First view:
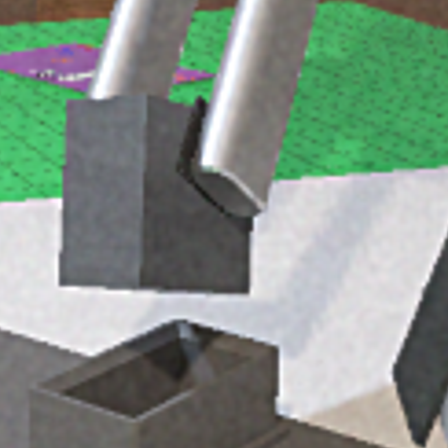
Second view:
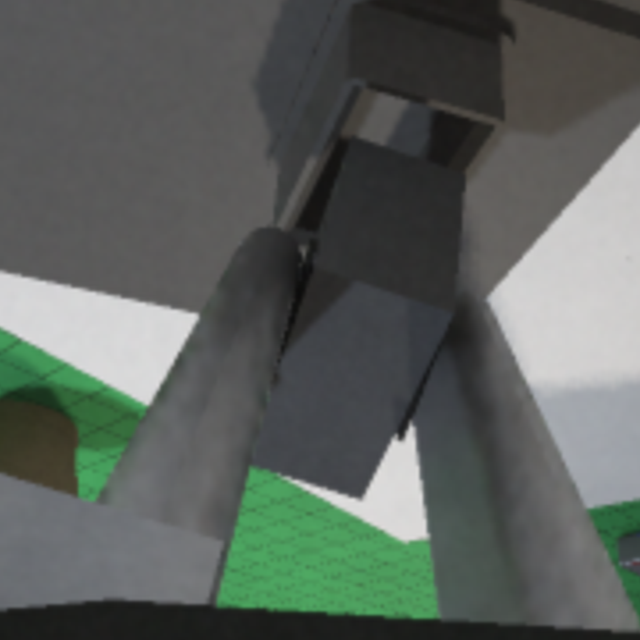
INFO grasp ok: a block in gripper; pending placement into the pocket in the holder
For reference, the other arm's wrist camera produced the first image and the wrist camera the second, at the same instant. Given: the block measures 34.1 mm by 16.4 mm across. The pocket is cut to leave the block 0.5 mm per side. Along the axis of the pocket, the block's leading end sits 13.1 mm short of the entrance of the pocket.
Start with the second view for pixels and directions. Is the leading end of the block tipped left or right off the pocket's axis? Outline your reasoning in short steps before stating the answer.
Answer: Leading end at (370, 251)
30 mm back along its center line: (341, 389)
If it were straight, that would be at (361, 440)
The difference has a component of 21.3 px left
At about 7.93 px/mm, that's 21.3 / 7.93 = 2.7 mm
Its tail end leans asin(2.7 / 30) = 5° that way, so its leading end points right
Answer: Right

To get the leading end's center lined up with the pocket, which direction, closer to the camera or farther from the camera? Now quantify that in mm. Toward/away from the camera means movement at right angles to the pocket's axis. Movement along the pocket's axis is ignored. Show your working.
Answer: The second view: leading end at (370, 251), pocket at (377, 188)
The first view: leading end at (157, 290), pocket at (157, 366)
Let g be the gap along the axis, d the offset away from the second view's camera, and s the offset to the right in the second view
s ≈ -0.6 mm
In the second view it looks 9.2 mm out along the axis: 0.78 g + 0.63 d = 9.2
In the first view it looks 12.8 mm out along the axis: 0.93 g - 0.36 d - 0.13 s = 12.8
Solving: g = 13.1 mm, d = -1.6 mm
Answer: 1.6 mm farther

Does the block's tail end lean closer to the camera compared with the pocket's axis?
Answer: Yes

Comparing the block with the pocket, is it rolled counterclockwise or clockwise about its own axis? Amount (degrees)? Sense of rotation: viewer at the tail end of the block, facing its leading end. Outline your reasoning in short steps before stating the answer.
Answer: Across its leading end, its midline runs from (317, 233) to (423, 269)
Matched to the pocket, that would run from (318, 231) to (422, 272)
So it's rolled about 4° counterclockwise
Answer: 4° counterclockwise

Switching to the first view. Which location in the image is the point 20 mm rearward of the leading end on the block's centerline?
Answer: (161, 174)

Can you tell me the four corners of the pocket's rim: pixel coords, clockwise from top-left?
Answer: (51, 385), (180, 326), (257, 348), (131, 411)

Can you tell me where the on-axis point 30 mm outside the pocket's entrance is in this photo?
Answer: (157, 198)

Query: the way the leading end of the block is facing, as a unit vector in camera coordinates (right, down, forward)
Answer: [-0.04, 1.00, -0.08]

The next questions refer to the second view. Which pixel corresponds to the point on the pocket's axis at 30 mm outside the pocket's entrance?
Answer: (369, 358)

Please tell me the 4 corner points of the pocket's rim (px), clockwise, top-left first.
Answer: (362, 98), (477, 131), (390, 260), (292, 237)

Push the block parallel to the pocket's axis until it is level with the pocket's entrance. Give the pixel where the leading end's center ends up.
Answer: (374, 181)

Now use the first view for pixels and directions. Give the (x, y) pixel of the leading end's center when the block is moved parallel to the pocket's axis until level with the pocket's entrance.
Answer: (157, 362)
